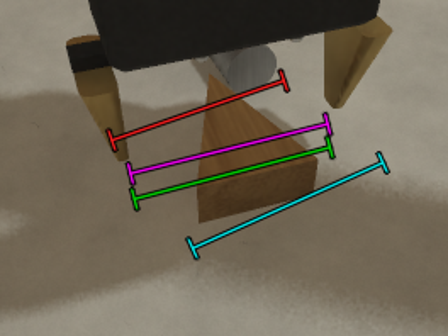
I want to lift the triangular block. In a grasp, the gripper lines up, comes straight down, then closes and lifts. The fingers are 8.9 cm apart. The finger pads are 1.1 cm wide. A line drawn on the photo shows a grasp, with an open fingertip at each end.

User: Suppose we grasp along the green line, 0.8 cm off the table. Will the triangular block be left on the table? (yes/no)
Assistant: no
